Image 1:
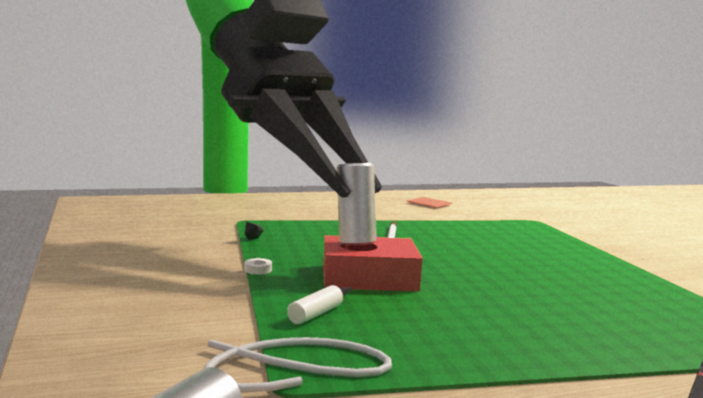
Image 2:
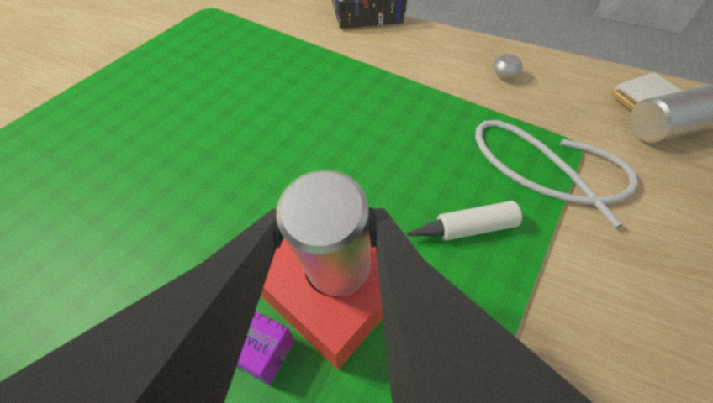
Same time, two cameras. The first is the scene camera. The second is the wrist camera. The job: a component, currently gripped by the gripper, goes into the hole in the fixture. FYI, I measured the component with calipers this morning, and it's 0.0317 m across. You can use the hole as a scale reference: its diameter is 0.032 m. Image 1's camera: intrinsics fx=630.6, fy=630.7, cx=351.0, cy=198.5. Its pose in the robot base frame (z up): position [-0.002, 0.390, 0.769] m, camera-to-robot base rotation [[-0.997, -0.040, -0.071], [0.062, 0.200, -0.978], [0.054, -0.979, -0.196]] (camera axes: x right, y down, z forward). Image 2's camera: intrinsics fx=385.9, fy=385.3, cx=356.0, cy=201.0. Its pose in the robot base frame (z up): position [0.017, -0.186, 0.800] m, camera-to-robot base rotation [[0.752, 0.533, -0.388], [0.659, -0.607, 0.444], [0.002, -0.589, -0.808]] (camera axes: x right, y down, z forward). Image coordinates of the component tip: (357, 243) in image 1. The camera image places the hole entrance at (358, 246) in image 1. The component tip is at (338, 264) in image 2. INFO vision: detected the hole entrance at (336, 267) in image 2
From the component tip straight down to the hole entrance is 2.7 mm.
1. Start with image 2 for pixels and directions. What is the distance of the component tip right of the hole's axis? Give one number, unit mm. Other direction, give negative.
1.2
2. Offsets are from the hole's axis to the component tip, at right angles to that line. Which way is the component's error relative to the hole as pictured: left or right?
Right
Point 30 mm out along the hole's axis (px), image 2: (333, 236)
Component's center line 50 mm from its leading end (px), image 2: (327, 226)
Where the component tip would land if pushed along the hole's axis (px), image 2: (339, 267)
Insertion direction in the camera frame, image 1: [-0.05, 0.98, 0.20]
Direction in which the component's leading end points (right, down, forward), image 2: [0.05, 0.44, 0.90]
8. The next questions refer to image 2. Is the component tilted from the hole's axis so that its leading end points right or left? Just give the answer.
Right
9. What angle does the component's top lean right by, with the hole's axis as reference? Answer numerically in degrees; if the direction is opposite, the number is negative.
-4
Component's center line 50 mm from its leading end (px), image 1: (355, 184)
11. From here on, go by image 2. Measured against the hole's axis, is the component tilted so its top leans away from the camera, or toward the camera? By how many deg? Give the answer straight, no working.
Toward, 10 deg
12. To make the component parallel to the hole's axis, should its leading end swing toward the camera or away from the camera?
Toward
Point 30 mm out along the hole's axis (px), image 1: (360, 211)
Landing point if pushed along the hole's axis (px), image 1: (357, 246)
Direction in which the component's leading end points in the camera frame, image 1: [0.04, 1.00, 0.04]
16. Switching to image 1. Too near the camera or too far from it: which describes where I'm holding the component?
Too near the camera.
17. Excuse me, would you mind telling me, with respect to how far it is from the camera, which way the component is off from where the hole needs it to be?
Too near the camera
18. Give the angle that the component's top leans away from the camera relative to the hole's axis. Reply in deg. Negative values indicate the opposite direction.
9
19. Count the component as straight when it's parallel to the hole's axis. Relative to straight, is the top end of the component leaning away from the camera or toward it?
It leans 9 degrees away from the camera.
